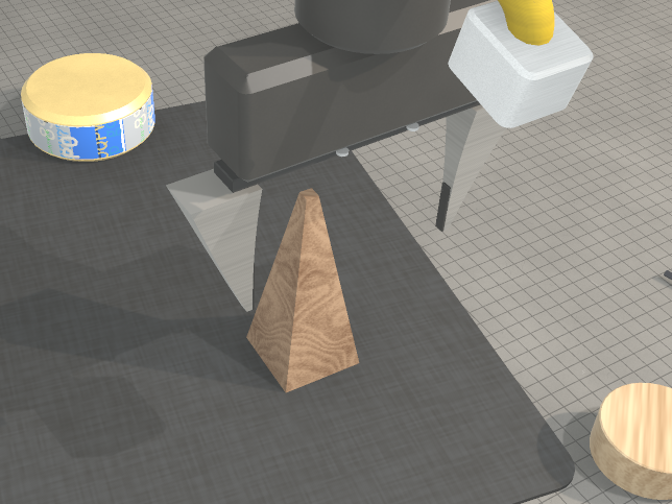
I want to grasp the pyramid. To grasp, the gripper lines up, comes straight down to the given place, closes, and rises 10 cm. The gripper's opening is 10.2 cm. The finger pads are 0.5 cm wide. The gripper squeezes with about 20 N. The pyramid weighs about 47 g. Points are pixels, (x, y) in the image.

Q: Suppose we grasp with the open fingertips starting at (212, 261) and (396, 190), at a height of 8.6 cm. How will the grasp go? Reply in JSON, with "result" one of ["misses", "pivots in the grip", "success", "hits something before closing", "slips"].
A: {"result": "success"}
